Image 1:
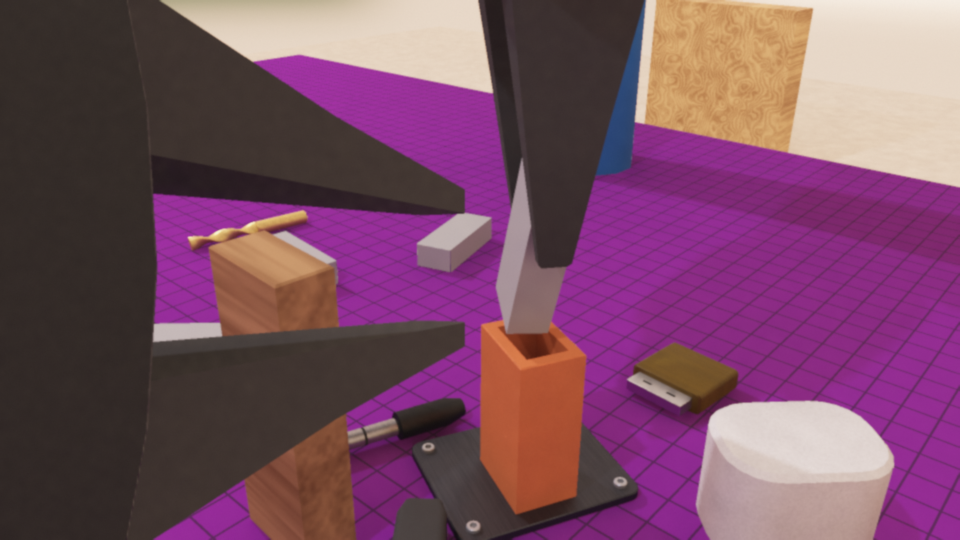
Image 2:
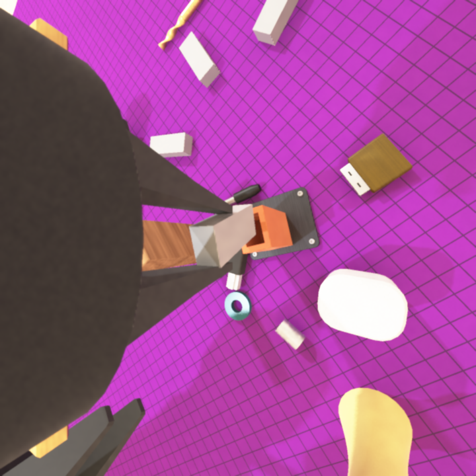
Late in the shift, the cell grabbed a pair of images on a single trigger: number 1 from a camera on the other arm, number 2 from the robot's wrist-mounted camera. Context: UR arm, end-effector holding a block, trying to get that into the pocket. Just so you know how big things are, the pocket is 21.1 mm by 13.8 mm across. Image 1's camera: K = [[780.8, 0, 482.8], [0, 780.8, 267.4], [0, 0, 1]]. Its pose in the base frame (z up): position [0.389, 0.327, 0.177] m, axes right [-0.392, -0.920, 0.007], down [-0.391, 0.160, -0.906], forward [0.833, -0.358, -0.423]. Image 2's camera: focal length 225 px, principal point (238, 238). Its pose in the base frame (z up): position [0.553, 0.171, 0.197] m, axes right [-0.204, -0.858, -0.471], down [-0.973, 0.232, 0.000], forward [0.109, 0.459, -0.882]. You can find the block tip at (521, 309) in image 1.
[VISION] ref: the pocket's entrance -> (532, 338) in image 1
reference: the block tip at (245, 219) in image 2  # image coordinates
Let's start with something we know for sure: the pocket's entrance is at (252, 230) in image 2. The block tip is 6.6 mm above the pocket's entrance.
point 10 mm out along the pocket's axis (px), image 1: (533, 309)
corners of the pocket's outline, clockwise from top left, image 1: (497, 327), (536, 318), (568, 350), (526, 360)
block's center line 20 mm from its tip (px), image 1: (532, 262)
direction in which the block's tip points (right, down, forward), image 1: [-0.14, 0.73, 0.67]
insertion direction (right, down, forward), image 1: [-0.01, 0.91, 0.42]
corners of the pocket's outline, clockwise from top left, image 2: (240, 217), (258, 212), (264, 242), (246, 247)
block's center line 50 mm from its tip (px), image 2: (207, 245)
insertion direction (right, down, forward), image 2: [0.47, 0.00, 0.88]
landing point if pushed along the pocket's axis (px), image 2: (249, 220)
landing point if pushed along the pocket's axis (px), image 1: (520, 328)

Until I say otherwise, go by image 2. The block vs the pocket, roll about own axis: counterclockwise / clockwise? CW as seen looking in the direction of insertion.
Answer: clockwise

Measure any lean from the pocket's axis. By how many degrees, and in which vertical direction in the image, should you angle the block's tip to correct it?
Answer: 17.4° down

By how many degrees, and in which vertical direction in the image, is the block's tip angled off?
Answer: 17.4° up

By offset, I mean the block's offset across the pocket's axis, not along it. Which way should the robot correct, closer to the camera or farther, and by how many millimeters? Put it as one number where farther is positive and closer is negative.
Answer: -3.0 mm

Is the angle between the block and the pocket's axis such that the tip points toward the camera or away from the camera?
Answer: away
